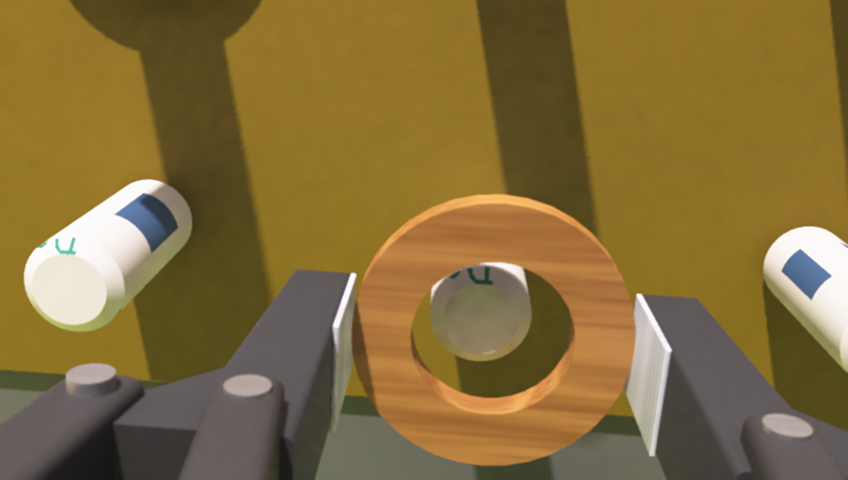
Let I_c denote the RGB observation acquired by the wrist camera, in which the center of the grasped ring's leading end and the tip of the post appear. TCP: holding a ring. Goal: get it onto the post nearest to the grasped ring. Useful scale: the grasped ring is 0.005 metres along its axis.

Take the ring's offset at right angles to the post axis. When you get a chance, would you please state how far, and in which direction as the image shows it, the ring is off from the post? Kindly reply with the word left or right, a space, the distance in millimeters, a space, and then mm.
right 1 mm
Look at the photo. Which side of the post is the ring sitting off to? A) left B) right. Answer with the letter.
B
